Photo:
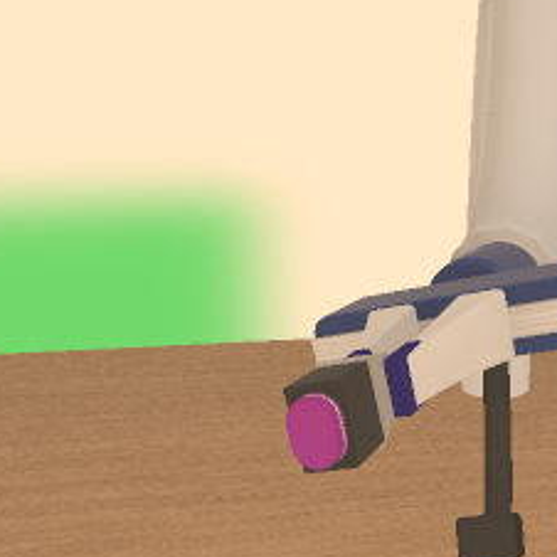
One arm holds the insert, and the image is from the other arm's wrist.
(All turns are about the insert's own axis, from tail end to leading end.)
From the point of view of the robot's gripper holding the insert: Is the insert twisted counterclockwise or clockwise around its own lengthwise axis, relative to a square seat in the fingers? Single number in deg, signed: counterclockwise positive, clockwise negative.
0
